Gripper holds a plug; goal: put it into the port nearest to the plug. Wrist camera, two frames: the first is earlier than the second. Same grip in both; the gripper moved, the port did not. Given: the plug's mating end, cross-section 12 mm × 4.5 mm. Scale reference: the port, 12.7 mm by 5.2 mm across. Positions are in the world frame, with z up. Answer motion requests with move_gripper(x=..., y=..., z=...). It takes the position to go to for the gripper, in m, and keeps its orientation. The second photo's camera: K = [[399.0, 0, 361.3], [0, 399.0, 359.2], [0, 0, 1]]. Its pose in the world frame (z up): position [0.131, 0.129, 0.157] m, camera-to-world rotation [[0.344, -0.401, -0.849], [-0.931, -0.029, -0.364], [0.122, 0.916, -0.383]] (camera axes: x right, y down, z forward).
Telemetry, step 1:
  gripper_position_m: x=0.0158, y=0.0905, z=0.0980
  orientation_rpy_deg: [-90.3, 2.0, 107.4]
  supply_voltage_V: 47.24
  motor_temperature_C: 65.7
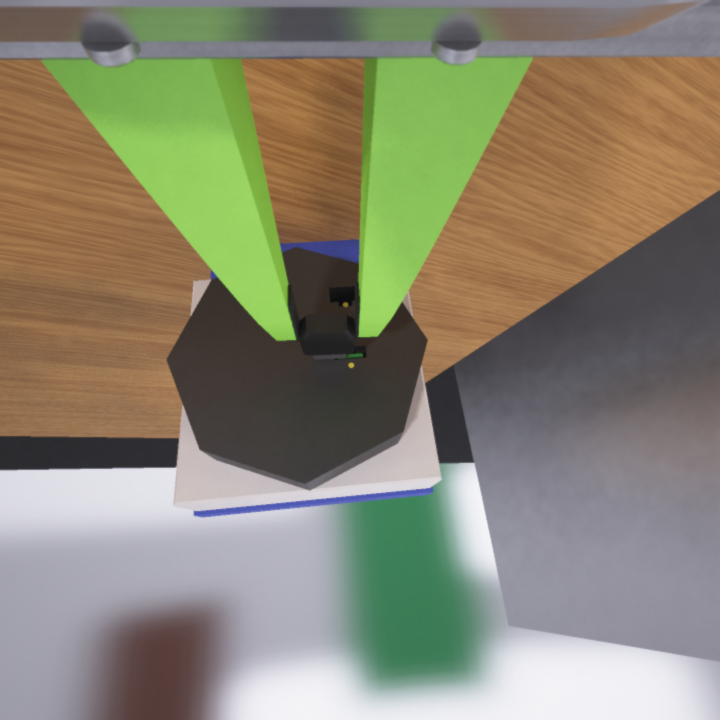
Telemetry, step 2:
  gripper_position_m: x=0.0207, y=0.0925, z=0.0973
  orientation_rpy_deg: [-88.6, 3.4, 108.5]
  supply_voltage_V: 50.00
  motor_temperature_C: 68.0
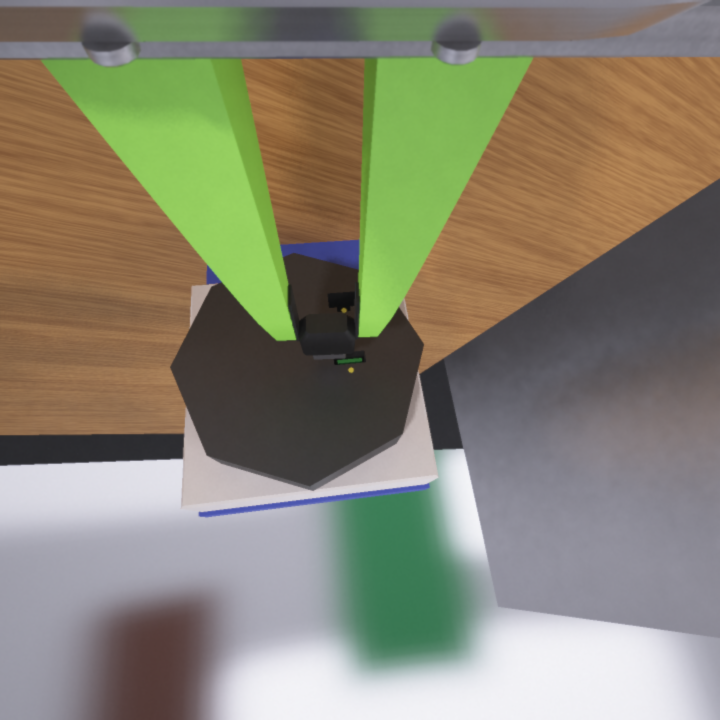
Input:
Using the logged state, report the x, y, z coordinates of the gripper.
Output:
x=0.0207, y=0.0925, z=0.0973
